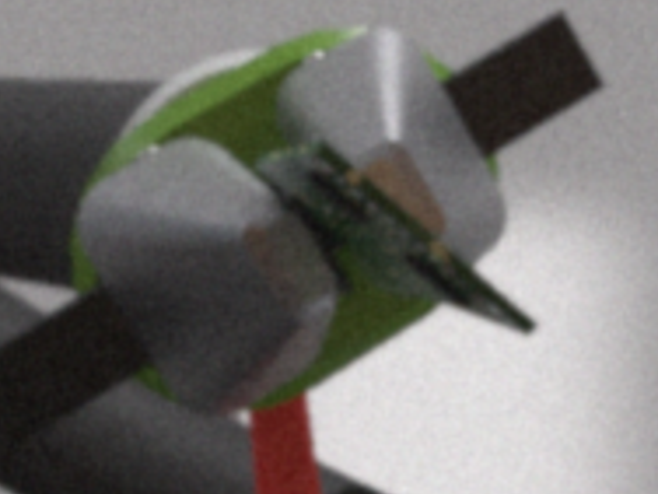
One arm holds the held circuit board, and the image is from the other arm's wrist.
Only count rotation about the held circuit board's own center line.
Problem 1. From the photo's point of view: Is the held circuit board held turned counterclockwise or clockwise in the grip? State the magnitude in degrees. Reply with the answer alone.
19 degrees counterclockwise

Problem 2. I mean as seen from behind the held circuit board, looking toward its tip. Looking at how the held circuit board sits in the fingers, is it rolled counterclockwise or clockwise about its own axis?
Clockwise

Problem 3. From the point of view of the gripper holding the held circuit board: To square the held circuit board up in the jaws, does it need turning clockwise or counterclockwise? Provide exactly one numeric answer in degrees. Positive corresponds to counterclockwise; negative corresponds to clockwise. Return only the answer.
+19

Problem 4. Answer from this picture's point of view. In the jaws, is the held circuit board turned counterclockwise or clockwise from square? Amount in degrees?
19 degrees counterclockwise
